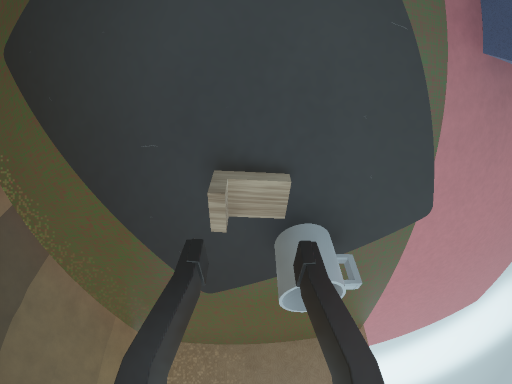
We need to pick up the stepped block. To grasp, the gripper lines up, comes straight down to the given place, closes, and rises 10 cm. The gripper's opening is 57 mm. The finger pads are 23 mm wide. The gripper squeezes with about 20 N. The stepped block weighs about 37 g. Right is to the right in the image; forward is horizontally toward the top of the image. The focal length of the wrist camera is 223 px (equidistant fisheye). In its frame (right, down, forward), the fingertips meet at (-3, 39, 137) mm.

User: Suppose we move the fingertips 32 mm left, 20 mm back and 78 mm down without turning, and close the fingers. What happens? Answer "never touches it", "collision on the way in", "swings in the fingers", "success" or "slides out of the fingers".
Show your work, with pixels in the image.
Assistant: Open fingertips: (190, 202) and (248, 203)
Their height above the table: 17 mm
Way in: clear.
The fingers overlap it by 20 mm from their tips.
Width at the pads: 14 mm
Once gripped, the pads press on it head-on.
Weight: about 37 g
Center of mass: (243, 197), 22 mm horizontally from the middle of where it's gripped
The pads can hold that.
Answer: success

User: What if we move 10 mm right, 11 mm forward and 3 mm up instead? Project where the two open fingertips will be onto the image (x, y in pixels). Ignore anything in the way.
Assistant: (219, 245) and (314, 245)
